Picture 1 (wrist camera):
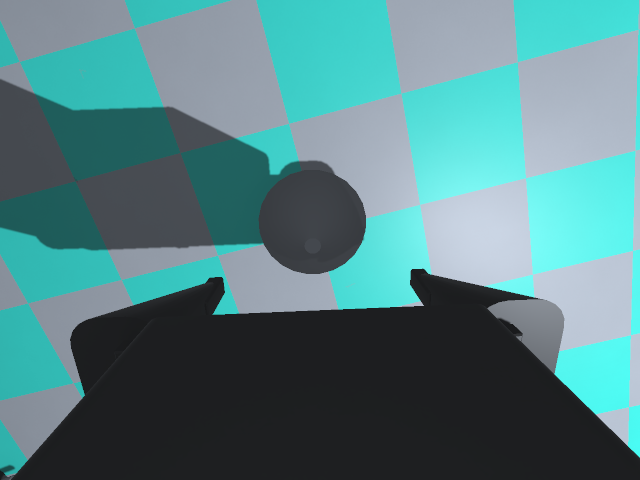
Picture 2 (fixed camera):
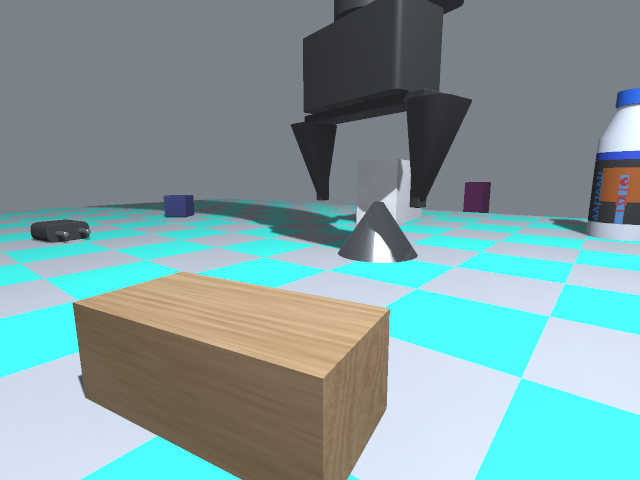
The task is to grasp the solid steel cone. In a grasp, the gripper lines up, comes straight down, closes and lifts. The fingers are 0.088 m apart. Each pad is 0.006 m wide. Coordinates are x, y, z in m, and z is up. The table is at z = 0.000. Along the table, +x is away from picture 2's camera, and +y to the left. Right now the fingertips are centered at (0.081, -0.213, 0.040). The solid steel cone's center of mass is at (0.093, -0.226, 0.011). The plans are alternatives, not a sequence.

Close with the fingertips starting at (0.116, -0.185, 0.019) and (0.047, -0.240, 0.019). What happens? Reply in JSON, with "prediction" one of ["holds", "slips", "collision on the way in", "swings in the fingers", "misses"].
{"prediction": "slips"}

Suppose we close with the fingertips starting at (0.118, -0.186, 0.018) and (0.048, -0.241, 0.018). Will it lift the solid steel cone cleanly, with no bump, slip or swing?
No
